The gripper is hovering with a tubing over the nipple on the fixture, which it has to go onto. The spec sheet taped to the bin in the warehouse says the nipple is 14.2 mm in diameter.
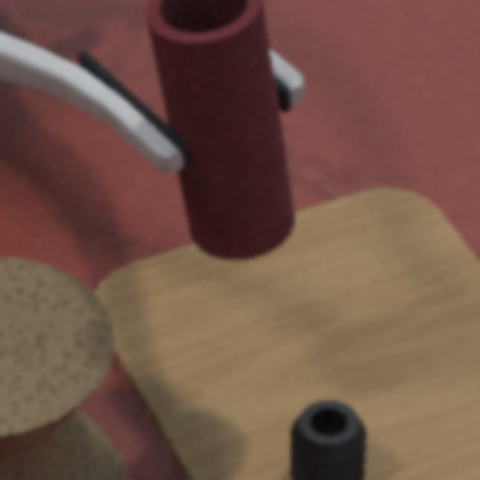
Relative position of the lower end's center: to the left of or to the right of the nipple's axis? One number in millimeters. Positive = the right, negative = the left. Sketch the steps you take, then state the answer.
Lower end at (242, 224), nipple at (329, 422)
Gap along the axis ≈ 26.1 mm
Pushed straight on, it lands at (243, 329)
Its miss has a component of 85.9 px to the left
Scale that way ≈ 5.39 px/mm
Offset = 85.9 / 5.39 = 15.9 mm
So: -15.9
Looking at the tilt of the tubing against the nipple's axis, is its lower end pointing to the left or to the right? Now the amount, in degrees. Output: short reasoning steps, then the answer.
Lower end at (242, 224)
30 mm back along its center line: (219, 91)
If it were straight, that would be at (240, 89)
The difference has a component of 21.9 px to the left
At about 5.95 px/mm, that's 21.9 / 5.95 = 3.7 mm
Its back end leans asin(3.7 / 30) = 7° that way, so its lower end points to the right
So: 7 degrees right
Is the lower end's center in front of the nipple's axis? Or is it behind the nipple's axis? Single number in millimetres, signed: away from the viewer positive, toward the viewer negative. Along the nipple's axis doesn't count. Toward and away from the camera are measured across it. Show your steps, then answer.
Lower end at (242, 224), nipple at (329, 422)
Gap along the axis ≈ 26.1 mm
Pushed straight on, it lands at (243, 329)
Its miss has a component of 91.7 px away from the viewer
Scale that way ≈ 3.89 px/mm
Offset = 91.7 / 3.89 = 23.6 mm
So: +23.6
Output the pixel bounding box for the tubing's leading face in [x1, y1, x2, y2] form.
[189, 188, 295, 261]
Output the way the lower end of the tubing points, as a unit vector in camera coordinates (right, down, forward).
[0.11, 0.60, 0.79]
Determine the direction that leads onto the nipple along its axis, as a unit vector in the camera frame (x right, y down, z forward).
[-0.01, 0.61, 0.79]
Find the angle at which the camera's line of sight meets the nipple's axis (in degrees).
43
